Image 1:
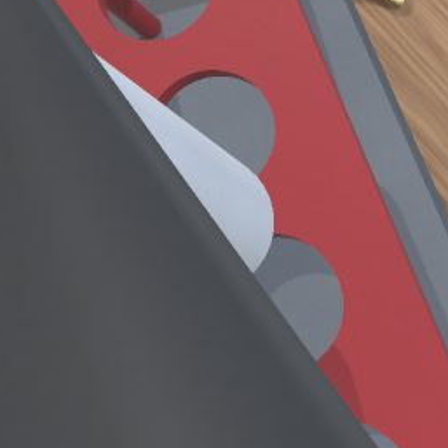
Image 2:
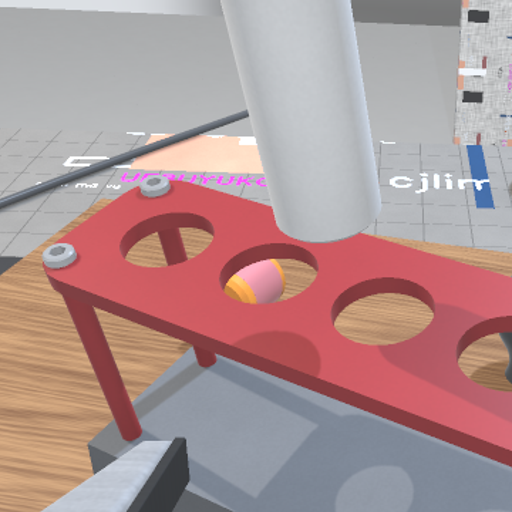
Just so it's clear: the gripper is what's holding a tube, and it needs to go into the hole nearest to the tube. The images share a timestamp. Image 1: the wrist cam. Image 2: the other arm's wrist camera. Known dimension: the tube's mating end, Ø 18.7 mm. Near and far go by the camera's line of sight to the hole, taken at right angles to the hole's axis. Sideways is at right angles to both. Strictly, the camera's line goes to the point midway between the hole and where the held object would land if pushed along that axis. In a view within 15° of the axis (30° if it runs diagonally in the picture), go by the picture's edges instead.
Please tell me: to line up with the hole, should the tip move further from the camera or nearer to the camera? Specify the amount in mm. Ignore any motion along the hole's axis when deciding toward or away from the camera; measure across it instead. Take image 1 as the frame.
Nearer, 6.7 mm
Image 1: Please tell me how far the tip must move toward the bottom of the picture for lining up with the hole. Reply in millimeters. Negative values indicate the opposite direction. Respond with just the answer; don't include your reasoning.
+5.5
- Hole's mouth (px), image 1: [271, 302]
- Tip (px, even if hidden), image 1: [206, 223]
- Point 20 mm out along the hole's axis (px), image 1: [231, 283]
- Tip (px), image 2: [329, 215]
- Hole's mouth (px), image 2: [382, 309]
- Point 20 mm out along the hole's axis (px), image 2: [373, 220]
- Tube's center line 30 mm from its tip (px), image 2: [296, 51]
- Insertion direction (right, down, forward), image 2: [0.04, 0.74, 0.67]
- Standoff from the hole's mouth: 19.1 mm
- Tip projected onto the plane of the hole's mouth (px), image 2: [342, 299]
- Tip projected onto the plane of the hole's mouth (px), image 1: [245, 245]
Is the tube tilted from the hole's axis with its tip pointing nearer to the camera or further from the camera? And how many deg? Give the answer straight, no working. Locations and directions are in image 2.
Nearer, 1 degree
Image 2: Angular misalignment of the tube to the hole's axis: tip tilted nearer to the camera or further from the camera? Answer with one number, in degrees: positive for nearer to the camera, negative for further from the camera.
+1
